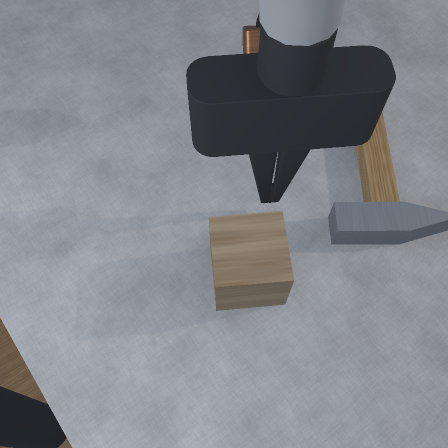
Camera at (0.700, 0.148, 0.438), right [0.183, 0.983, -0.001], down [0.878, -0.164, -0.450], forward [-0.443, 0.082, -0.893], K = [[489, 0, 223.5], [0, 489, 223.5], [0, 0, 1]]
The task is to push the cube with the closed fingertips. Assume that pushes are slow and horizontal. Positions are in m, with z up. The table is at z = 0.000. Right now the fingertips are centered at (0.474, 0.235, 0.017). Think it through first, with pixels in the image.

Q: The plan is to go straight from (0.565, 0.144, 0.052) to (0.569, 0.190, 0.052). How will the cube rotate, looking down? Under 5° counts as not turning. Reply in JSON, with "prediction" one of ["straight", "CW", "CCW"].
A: Center of mass: (248, 262)
Path: (190, 291) to (245, 286)
Looking along the push, its line passes 0.030 m right of the center of mass.
Pushing on the right turns it counterclockwise.
Answer: {"prediction": "CCW"}
